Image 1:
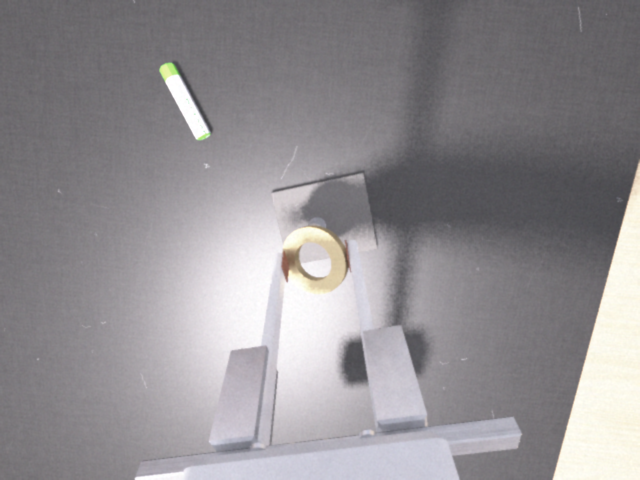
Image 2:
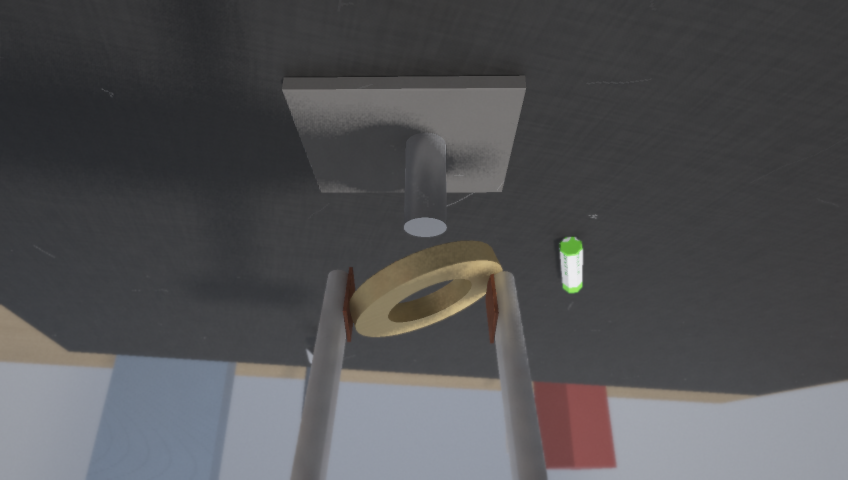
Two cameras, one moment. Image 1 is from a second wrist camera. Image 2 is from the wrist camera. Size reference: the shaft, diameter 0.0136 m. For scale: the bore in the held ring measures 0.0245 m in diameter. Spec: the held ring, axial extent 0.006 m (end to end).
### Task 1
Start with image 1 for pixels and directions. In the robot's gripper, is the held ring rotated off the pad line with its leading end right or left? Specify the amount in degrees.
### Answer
22.0° right
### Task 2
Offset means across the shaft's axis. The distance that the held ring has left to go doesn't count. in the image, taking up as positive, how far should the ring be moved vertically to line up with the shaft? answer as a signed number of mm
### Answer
+12 mm
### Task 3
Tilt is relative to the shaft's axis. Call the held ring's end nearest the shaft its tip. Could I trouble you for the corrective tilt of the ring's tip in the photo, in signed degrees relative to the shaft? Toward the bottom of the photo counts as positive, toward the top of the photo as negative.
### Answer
+4.8°
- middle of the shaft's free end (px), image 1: (314, 233)
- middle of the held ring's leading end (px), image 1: (316, 258)
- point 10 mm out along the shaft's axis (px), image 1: (313, 236)
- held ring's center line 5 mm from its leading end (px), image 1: (313, 261)
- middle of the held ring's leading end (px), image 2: (422, 282)
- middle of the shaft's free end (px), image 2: (425, 227)
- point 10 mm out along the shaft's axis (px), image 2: (425, 256)
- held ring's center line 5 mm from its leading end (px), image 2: (428, 298)
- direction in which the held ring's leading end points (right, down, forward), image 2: [-0.36, -0.84, 0.40]
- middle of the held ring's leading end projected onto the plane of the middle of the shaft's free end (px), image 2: (422, 209)
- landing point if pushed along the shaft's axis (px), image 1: (318, 250)
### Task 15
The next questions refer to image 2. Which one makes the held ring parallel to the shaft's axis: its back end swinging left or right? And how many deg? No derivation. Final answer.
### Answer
22.0° left
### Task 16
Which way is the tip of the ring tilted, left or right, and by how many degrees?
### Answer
Left, 22.0 degrees
